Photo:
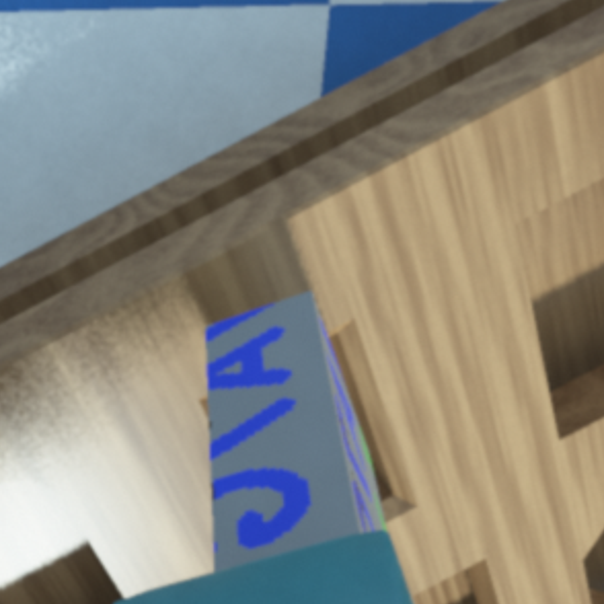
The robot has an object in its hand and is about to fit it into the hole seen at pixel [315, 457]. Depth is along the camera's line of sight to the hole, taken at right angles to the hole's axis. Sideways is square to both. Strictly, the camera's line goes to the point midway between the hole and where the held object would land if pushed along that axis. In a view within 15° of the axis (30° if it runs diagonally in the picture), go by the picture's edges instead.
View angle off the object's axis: 35.8 degrees
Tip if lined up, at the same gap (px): x=344, y=495

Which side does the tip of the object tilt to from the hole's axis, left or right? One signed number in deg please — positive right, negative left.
+17.3

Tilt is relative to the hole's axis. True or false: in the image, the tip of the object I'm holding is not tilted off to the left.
True
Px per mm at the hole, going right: 10.3
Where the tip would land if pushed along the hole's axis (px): x=261, y=351

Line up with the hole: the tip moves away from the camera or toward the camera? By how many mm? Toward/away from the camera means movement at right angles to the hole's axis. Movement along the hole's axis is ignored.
13.6 mm away

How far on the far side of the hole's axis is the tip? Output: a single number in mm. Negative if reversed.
-13.6
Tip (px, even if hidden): x=290, y=386
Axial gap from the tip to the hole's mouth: 7.0 mm

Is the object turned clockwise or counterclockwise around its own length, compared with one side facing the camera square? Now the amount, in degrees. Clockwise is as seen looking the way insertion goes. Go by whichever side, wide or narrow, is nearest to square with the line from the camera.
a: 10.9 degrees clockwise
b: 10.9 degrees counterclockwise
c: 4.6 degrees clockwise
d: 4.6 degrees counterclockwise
b
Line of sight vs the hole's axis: 39.5 degrees
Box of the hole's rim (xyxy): [219, 339, 400, 560]
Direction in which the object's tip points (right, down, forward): [0.02, -0.65, 0.76]
